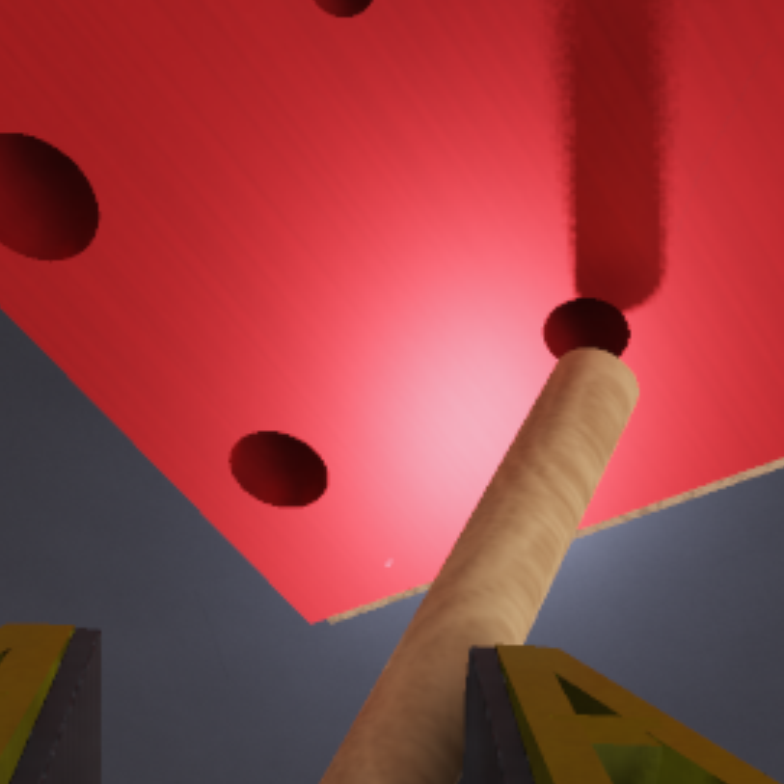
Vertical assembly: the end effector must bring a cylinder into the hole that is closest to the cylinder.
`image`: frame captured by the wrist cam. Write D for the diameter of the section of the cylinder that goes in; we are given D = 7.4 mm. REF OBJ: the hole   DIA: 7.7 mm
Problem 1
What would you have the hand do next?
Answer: Tilt the cylinder's tail end 14 deg right, pivoting on its leading end. Move the cylinder 1.4 mm left. Then guide it straight in.

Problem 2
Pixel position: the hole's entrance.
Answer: (586, 333)

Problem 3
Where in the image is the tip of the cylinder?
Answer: (597, 381)

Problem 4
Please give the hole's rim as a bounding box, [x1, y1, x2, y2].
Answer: [543, 297, 629, 368]

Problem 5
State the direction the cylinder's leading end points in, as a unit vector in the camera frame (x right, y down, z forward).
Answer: [0.42, -0.62, 0.66]

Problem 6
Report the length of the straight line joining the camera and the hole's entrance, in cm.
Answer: 10.9 cm

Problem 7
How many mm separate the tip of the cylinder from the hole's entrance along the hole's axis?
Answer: 6.7 mm

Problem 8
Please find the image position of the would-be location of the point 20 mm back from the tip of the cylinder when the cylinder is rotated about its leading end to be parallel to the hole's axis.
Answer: (579, 549)

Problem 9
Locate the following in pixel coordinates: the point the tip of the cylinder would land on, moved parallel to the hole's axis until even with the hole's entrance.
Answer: (602, 335)
